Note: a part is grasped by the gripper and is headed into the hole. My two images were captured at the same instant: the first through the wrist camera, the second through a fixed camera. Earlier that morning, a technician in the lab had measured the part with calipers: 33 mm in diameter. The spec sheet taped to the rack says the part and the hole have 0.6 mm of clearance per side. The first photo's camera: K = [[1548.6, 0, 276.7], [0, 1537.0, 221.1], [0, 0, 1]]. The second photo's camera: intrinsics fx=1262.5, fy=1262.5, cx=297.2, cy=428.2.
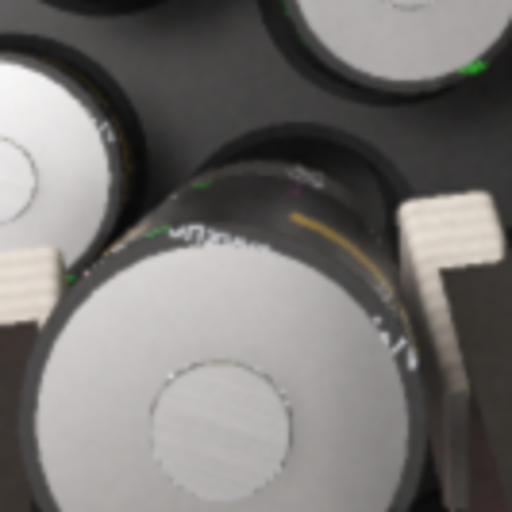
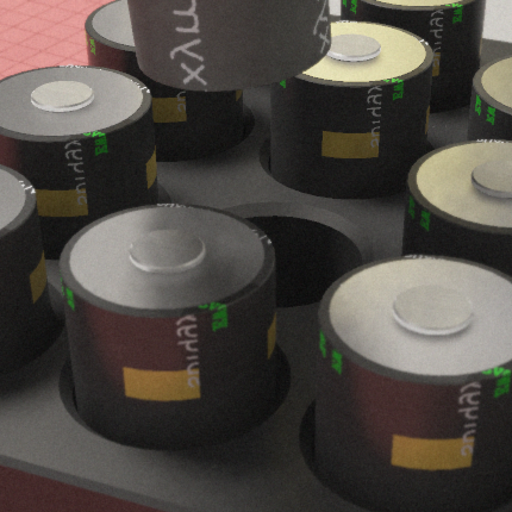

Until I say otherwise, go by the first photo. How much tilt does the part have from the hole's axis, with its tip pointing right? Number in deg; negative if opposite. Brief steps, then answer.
Tip at (263, 298)
50 mm back along its center line: (231, 395)
If it were straight, that would be at (283, 388)
The difference has a component of 51.7 px left
At about 11.52 px/mm, that's 51.7 / 11.52 = 4.5 mm
Its rear end leans asin(4.5 / 50) = 5° that way, so its tip points right
=> 5
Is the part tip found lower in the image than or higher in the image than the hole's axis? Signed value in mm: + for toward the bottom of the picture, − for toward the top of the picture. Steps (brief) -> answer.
Tip at (263, 298), hole at (297, 253)
Gap along the axis ≈ 39.3 mm
Pushed straight in, it lands at (253, 255)
Its miss has a component of 1.6 px toward the bottom of the picture
Scale that way ≈ 6.83 px/mm
Offset = 1.6 / 6.83 = 0.2 mm
=> 0.2
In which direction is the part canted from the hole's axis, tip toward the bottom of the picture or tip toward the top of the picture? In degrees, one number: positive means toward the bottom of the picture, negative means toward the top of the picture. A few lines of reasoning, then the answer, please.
Tip at (263, 298)
50 mm back along its center line: (231, 395)
If it were straight, that would be at (283, 388)
The difference has a component of 6.7 px toward the bottom of the picture
At about 11.23 px/mm, that's 6.7 / 11.23 = 0.6 mm
Its rear end leans asin(0.6 / 50) = 1° that way, so its tip points toward the top of the picture
=> -1
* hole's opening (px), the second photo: (272, 251)
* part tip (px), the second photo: (234, 50)
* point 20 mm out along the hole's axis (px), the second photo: (272, 155)
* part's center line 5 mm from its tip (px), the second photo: (231, 21)
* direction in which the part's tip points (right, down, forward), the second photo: [0.08, 0.77, 0.64]
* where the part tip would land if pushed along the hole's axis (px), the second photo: (239, 250)
